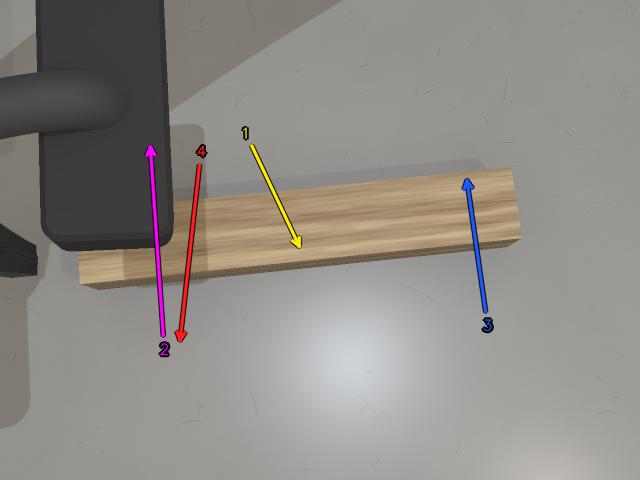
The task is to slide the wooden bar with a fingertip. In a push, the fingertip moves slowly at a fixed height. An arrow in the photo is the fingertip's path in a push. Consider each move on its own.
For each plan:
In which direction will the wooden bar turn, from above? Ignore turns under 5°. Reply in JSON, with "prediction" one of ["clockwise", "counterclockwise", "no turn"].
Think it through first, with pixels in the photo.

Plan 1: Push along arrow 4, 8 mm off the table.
Center of mass: (299, 230)
Path: (199, 164) to (180, 340)
Looking along the push, its line passes 53 mm right of the center of mass.
Pushing on the right turns it counterclockwise.
Answer: {"prediction": "counterclockwise"}

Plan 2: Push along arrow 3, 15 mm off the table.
Center of mass: (299, 230)
Path: (485, 311) to (467, 180)
Looking along the push, its line passes 84 mm right of the center of mass.
Pushing on the right turns it counterclockwise.
Answer: {"prediction": "counterclockwise"}
